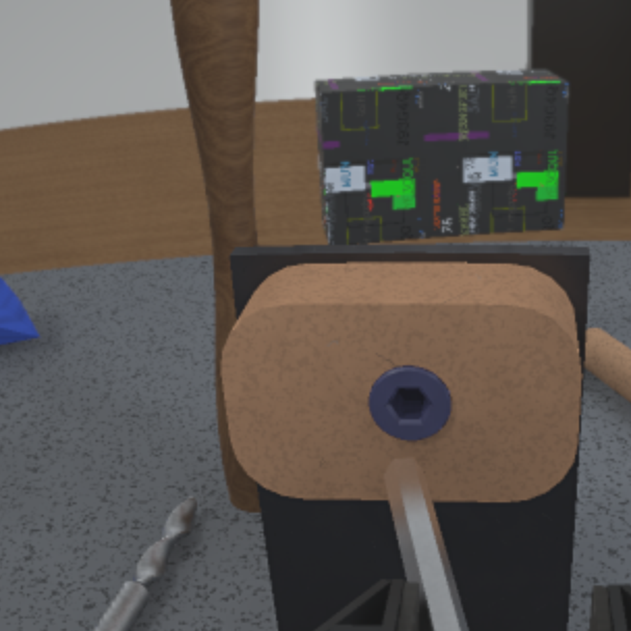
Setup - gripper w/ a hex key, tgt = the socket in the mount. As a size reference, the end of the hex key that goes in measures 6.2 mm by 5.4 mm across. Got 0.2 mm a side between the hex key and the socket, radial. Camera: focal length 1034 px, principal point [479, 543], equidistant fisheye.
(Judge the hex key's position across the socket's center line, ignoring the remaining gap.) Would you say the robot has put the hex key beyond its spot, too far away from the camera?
Yes

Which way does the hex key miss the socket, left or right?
right

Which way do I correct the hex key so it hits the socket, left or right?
left

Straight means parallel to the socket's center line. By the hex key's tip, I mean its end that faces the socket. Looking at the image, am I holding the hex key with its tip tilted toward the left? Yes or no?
Yes

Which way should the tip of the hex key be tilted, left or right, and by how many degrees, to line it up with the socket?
Right, 13 degrees
